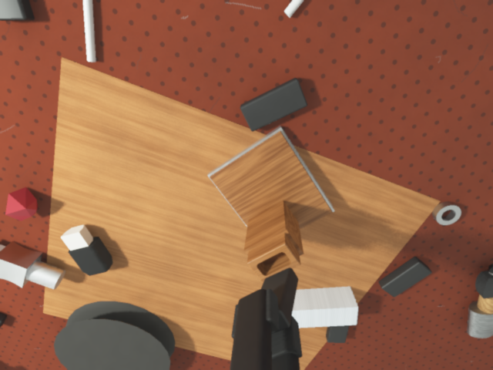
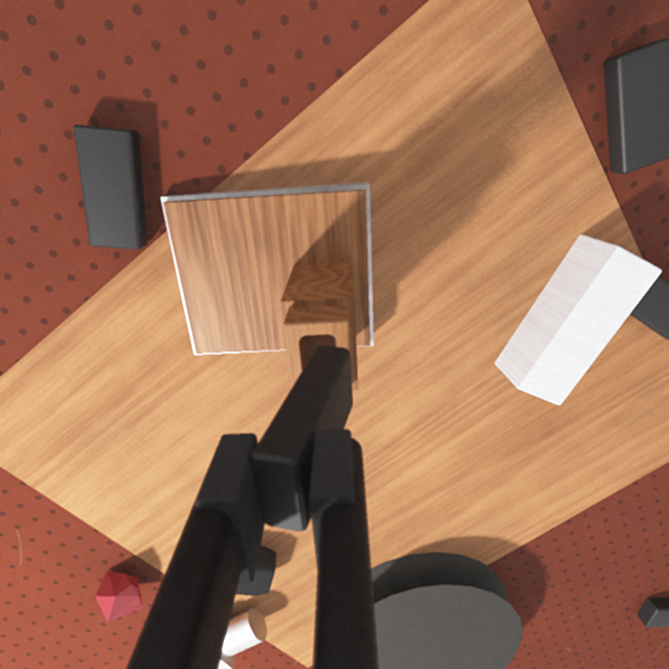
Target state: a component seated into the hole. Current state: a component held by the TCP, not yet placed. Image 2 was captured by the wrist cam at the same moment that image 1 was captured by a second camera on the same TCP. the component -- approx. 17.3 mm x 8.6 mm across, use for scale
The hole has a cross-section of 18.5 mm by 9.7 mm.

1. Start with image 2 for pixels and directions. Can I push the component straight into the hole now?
No. Tilt the component's tail end 14 deg right and 5 deg towards the camera, pivoting on its leading end. Shift the component 4.1 mm left and 2.4 mm away from the camera. Then slide it straight in.
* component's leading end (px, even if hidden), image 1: (281, 279)
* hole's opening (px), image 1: (273, 264)
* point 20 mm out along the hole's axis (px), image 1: (274, 290)
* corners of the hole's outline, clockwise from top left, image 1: (255, 265), (283, 250), (292, 263), (264, 277)
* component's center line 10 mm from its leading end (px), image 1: (278, 289)
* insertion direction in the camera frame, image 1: [0.08, -0.38, 0.92]
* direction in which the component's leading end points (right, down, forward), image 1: [0.27, -0.20, 0.94]
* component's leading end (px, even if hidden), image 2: (335, 376)
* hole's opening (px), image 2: (319, 366)
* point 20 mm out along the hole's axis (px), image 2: (315, 410)
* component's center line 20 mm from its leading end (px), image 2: (309, 430)
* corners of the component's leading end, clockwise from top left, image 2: (318, 346), (347, 348), (351, 404), (323, 401)
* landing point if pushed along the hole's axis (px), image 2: (335, 359)
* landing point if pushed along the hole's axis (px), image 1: (280, 268)
